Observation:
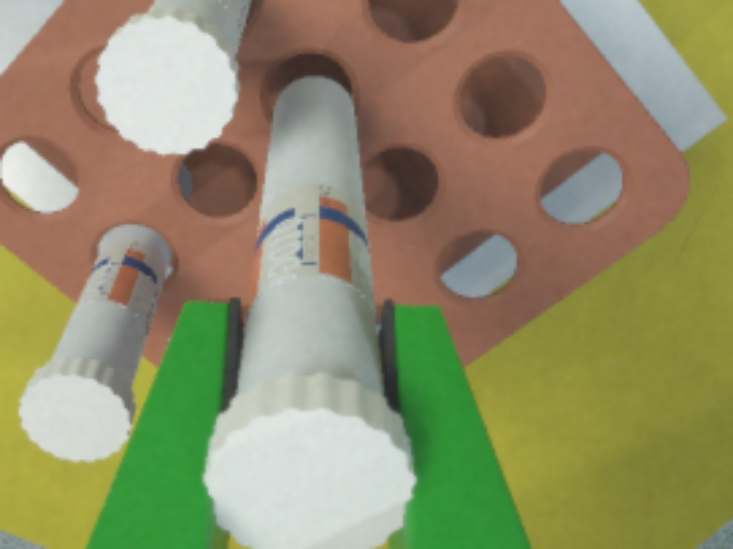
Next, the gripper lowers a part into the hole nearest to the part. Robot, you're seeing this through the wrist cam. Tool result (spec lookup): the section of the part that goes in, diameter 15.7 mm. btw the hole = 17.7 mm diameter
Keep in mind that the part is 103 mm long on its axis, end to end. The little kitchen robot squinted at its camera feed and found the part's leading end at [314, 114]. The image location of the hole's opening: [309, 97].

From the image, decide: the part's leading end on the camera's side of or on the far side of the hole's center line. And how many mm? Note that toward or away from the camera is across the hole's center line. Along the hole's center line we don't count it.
Camera's side, 0.2 mm
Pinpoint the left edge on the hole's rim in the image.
[267, 96]
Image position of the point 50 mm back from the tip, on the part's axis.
[312, 231]
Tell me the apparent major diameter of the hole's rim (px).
86 px
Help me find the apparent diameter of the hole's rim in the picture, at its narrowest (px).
83 px
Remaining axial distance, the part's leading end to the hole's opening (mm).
11.1 mm
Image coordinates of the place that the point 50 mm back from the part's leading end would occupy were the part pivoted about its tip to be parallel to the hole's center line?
[312, 231]
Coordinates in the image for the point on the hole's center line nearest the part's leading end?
[309, 115]
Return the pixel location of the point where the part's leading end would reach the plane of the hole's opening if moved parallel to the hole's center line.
[314, 96]
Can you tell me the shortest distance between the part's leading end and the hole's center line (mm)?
1.0 mm
